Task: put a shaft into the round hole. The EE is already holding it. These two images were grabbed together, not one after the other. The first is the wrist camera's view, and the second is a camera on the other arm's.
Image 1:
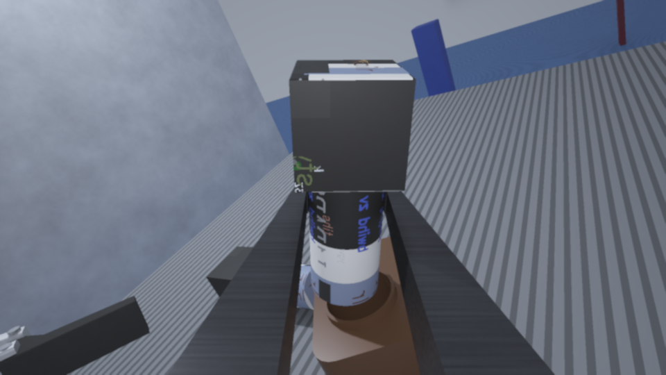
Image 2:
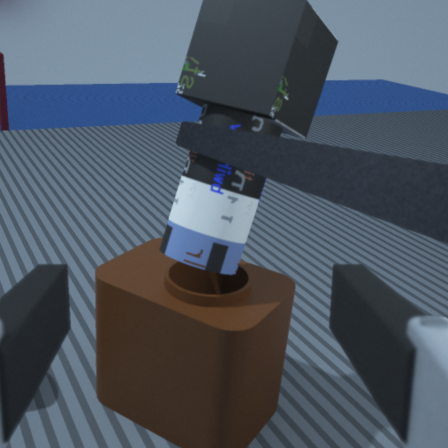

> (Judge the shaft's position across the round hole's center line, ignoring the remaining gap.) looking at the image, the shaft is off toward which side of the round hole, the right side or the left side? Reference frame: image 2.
the left side
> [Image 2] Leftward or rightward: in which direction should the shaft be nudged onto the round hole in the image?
Rightward
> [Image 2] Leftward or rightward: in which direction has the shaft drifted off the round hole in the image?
Leftward
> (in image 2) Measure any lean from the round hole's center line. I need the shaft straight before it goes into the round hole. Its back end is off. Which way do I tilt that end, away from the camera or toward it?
Toward the camera.
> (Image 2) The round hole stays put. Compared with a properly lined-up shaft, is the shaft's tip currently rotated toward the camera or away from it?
The tip is rotated 17° toward the camera.
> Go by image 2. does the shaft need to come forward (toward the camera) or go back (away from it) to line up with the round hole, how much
back, 2 mm
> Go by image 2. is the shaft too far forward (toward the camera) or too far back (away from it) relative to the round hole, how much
too far forward, 2 mm
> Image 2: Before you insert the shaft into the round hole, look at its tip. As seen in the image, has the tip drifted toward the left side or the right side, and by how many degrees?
The left side, 13 degrees
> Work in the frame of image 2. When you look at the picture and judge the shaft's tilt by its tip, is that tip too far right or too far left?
The tip is too far left.
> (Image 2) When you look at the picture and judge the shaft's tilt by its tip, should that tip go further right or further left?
The tip should go further right.
